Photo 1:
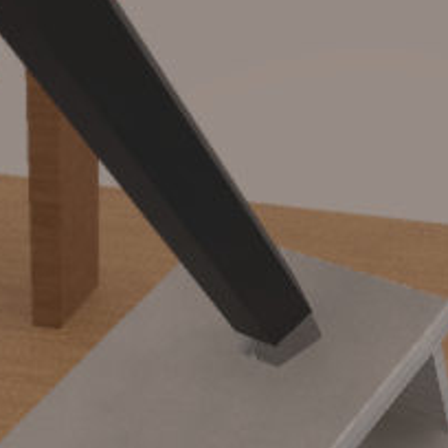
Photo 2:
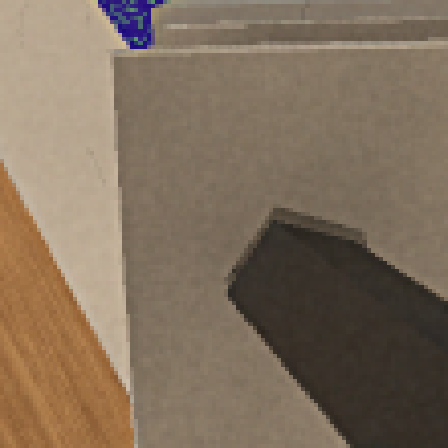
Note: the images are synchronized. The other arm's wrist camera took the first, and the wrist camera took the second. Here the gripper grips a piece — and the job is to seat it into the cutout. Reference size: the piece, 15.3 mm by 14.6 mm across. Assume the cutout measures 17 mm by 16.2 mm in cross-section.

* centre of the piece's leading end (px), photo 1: [272, 310]
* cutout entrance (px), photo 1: [279, 334]
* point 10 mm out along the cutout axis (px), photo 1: [265, 294]
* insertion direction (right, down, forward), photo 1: [0.20, 0.63, 0.75]
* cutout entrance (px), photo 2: [302, 279]
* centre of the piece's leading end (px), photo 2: [297, 287]
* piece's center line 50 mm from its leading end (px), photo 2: [413, 394]
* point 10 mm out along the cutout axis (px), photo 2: [295, 300]
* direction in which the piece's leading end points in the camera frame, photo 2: [-0.34, -0.23, 0.91]
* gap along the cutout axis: 6 mm
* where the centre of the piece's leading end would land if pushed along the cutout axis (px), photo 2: [302, 274]
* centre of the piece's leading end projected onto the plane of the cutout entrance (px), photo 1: [281, 334]
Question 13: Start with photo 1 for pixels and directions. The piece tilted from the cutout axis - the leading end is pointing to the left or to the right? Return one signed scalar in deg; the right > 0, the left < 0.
10.1
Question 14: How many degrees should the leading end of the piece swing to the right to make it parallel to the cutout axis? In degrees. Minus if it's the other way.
-10.1
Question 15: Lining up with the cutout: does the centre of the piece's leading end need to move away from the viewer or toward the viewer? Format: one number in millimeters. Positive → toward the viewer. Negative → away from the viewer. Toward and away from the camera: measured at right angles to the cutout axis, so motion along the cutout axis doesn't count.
0
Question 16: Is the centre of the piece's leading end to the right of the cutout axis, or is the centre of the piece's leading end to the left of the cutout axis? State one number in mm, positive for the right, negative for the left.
0
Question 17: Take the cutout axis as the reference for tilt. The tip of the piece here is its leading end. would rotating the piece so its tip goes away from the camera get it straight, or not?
no
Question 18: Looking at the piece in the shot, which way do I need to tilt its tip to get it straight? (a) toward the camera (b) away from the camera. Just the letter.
a
